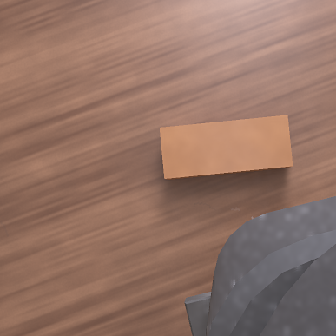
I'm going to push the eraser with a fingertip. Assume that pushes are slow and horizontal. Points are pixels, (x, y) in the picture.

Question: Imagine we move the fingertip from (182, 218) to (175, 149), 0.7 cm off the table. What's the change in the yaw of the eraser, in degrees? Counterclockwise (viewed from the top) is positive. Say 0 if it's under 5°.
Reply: -24

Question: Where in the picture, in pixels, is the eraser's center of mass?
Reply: (226, 148)

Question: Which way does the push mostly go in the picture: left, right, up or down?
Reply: up
